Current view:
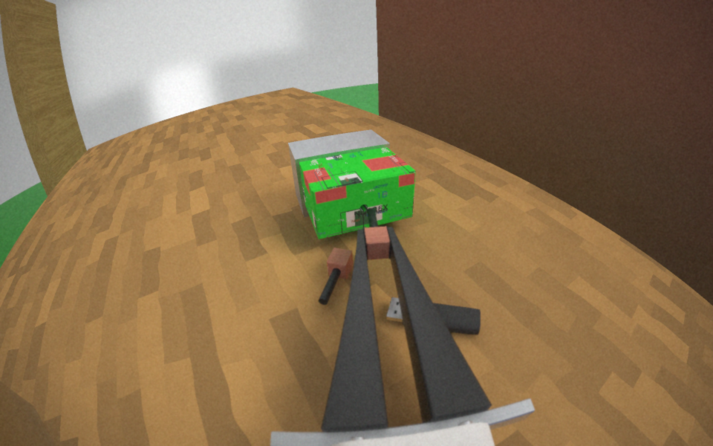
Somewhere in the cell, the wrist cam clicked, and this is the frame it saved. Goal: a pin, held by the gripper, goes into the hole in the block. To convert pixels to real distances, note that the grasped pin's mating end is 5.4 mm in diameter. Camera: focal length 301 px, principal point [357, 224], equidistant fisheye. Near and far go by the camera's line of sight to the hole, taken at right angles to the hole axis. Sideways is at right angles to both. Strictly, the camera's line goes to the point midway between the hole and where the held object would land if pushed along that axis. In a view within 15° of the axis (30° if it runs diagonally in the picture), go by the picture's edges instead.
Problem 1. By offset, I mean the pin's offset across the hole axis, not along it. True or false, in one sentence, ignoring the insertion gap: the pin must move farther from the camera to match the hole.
False, it must not move farther from the camera.

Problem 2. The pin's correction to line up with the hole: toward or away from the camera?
Toward

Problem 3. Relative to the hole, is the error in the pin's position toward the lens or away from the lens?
Away from the lens

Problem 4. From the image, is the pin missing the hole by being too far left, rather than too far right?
No

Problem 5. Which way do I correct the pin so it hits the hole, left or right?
left

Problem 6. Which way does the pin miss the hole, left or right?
right

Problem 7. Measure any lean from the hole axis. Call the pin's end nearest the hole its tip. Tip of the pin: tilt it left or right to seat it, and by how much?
Left by 13.5°

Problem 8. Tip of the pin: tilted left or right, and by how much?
Right by 13.5°
